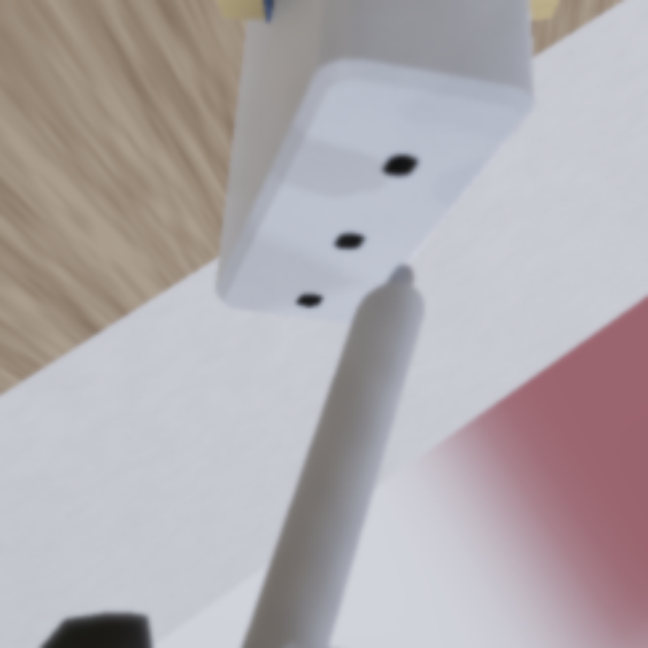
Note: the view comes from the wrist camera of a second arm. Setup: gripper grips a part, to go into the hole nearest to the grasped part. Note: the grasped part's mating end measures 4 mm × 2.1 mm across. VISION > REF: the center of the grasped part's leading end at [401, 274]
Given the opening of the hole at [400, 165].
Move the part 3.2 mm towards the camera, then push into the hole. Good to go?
Not yet. Tilt the part's back end 12 degrees right and 23 degrees away from the camera, pivoting on its tip. Turn it 5 degrees counterclockwise, as seen from its back end. Then make that move, and push it straight in.

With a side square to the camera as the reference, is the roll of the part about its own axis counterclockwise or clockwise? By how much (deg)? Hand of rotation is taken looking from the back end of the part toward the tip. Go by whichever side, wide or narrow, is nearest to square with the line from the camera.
Hard to tell from this view: somewhere between 22 degrees clockwise and 7 degrees counterclockwise. I'd look again from closer, or from another side.
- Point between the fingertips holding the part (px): [218, 637]
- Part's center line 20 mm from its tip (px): [341, 467]
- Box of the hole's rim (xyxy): [382, 154, 418, 176]

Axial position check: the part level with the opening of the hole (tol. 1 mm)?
No
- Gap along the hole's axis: 9.1 mm
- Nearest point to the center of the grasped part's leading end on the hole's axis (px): [397, 260]
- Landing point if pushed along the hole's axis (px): [403, 181]
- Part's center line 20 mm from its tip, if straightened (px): [396, 518]
